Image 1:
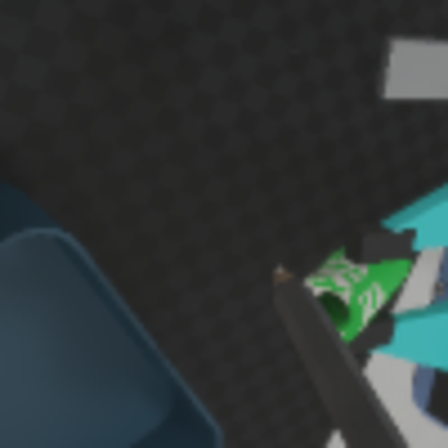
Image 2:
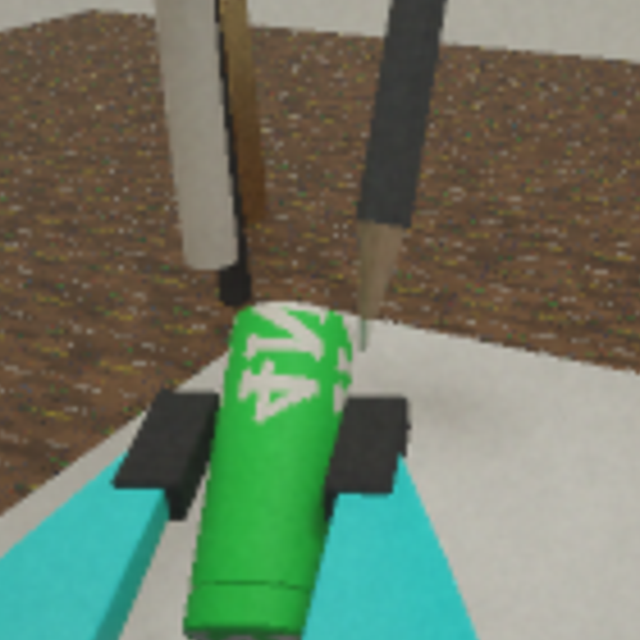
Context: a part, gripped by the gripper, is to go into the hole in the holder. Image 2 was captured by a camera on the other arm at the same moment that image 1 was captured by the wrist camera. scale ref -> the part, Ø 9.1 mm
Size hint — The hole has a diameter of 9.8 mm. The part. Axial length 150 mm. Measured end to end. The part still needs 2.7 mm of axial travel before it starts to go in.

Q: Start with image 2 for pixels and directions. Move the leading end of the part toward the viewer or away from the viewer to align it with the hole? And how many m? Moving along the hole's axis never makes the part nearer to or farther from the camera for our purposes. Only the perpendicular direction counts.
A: Toward, 0.0110 m
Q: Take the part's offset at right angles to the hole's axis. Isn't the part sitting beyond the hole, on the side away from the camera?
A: Yes
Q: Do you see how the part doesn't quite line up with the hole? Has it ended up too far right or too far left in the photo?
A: It's ended up too far right.
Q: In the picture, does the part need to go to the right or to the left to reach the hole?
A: It needs to go to the left.
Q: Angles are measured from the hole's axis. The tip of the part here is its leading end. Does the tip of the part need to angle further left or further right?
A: Further right
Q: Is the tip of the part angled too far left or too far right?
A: Too far left
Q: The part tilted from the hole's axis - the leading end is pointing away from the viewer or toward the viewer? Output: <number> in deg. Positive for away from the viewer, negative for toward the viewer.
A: 30
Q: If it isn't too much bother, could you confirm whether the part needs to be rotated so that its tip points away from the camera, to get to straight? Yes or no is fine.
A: No
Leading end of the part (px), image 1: [277, 269]
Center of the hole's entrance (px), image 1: [328, 311]
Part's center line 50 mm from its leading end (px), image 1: [317, 340]
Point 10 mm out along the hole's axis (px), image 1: [314, 325]
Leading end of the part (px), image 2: [362, 351]
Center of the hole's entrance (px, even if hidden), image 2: [295, 330]
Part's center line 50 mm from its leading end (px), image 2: [411, 44]
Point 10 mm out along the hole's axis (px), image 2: [302, 271]
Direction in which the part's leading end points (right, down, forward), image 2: [-0.16, 0.99, -0.01]
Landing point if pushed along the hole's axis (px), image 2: [360, 366]
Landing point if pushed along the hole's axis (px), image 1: [282, 265]
